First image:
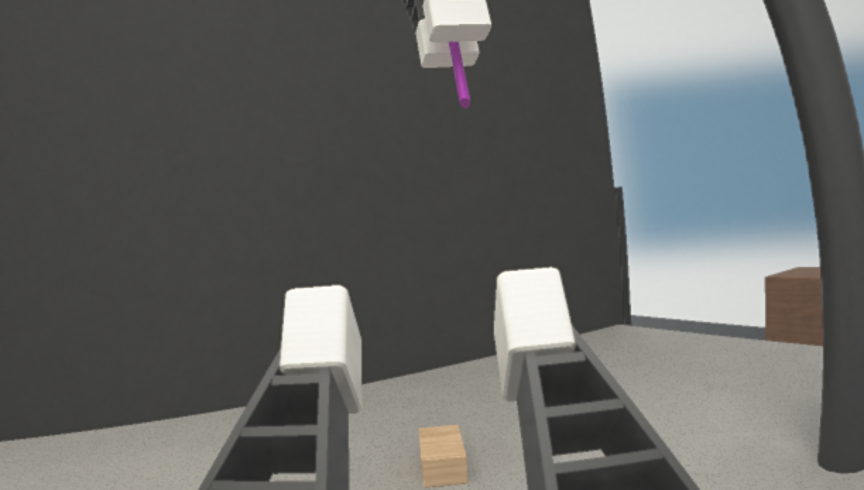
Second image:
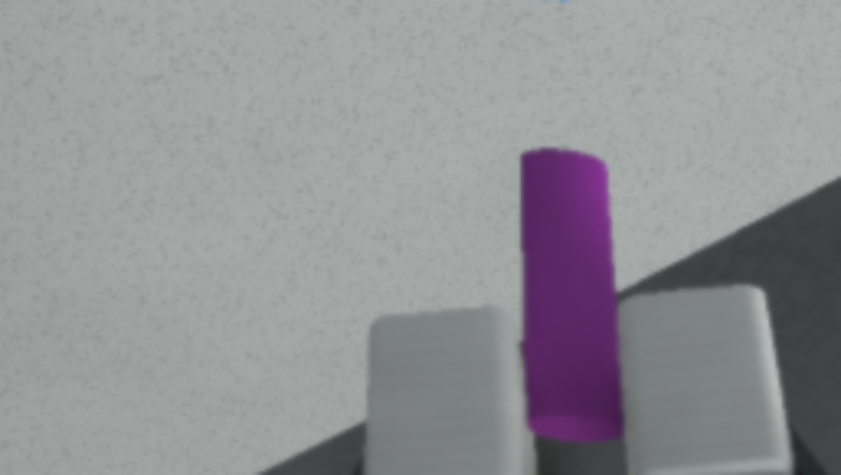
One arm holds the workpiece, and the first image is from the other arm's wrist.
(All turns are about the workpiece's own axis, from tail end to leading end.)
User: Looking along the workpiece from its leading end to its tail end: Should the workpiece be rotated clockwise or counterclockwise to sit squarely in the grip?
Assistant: Clockwise
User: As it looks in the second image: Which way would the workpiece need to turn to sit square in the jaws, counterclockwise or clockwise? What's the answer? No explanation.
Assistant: Counterclockwise
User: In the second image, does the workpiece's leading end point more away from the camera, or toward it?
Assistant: Away
